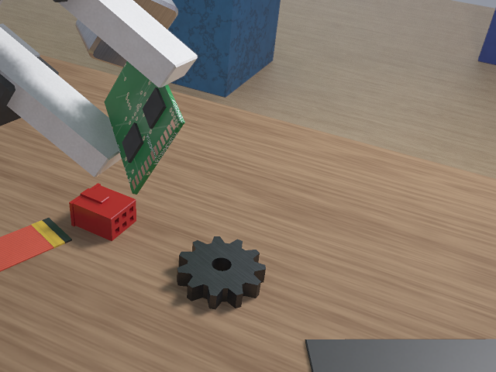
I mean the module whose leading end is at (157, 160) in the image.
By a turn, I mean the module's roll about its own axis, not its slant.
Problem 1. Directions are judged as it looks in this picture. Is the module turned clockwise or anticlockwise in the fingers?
Anticlockwise
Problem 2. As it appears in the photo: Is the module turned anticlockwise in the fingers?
Yes
